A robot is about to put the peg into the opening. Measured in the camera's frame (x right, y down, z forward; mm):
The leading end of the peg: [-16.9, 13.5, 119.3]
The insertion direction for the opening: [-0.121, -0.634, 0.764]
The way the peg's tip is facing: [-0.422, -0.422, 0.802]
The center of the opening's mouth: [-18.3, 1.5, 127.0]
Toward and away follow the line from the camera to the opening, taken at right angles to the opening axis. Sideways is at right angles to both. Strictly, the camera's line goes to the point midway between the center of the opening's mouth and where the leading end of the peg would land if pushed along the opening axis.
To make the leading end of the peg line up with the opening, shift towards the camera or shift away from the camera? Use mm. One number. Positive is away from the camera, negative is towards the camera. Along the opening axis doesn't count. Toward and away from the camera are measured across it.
-4.3
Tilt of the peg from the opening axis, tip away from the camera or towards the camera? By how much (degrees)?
away, 13°
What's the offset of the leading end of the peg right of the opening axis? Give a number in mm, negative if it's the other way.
0.0
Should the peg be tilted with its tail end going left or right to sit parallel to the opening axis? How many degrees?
left, 17°
